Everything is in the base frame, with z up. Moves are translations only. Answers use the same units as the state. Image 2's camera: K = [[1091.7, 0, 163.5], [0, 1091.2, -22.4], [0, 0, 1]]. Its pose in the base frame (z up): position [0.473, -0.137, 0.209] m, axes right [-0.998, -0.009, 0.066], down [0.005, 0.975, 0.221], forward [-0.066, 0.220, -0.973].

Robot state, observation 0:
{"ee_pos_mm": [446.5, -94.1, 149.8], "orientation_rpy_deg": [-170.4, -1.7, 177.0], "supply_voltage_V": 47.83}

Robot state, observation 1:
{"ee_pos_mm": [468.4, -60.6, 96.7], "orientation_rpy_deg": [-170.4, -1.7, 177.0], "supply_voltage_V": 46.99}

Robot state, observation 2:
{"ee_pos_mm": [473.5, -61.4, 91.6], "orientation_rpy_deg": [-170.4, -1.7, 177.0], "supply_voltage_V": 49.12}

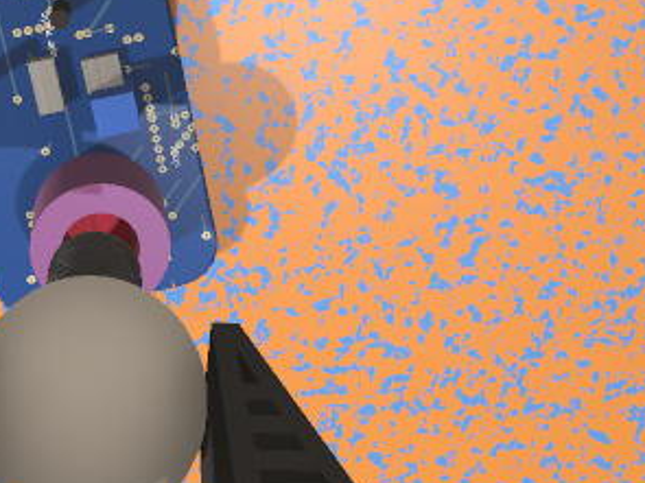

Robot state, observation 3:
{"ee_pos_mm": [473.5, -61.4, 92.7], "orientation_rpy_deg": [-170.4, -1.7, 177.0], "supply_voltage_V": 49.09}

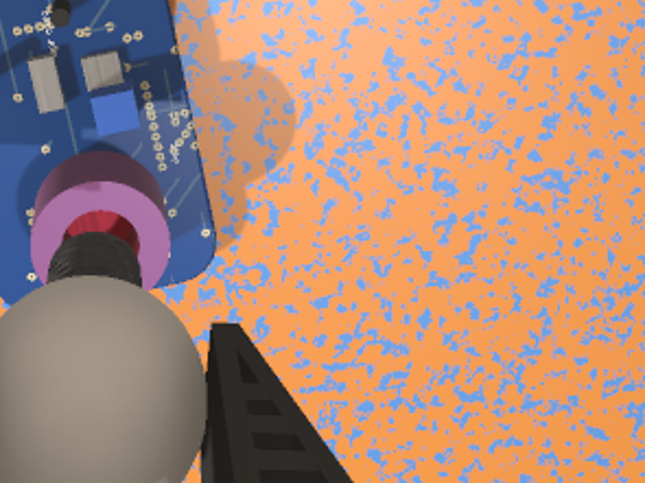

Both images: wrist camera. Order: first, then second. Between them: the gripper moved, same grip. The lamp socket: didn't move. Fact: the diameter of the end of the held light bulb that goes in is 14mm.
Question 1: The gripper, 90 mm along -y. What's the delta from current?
[0.0, -90.0, 0.0]
